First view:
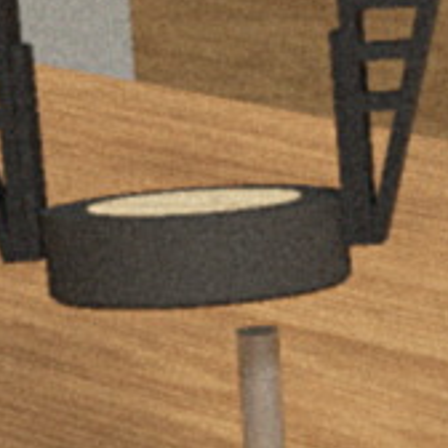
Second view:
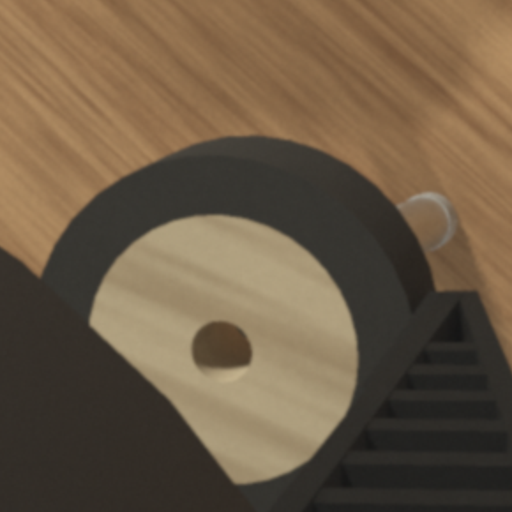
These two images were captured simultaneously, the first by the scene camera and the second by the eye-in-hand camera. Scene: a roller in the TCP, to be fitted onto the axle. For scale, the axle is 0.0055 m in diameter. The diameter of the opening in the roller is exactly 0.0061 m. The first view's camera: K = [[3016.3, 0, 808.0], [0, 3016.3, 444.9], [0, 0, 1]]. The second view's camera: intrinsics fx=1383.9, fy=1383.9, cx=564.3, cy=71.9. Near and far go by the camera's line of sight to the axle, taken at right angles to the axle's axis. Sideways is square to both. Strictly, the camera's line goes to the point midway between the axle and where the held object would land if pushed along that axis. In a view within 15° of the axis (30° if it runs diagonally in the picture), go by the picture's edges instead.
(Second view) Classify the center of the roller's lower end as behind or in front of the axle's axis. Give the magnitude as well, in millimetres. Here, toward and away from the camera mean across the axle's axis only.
6.5 mm in front
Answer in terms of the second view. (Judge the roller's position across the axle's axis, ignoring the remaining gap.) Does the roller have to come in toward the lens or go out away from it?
out
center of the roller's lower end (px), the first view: [202, 288]
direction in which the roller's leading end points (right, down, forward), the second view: [0.12, -0.13, 0.98]
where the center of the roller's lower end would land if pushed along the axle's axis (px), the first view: [205, 335]
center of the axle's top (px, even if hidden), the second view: [227, 321]
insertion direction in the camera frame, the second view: [0.16, -0.02, 0.99]
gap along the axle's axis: 6.1 mm
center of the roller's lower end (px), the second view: [260, 315]
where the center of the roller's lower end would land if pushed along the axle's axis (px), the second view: [281, 304]
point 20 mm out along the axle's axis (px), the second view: [142, 364]
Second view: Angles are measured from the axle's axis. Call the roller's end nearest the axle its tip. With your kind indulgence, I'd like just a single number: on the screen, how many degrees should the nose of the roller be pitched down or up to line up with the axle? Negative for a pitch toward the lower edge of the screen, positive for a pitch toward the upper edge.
-7°
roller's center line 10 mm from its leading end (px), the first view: [195, 211]
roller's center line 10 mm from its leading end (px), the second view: [226, 347]
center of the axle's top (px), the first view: [256, 330]
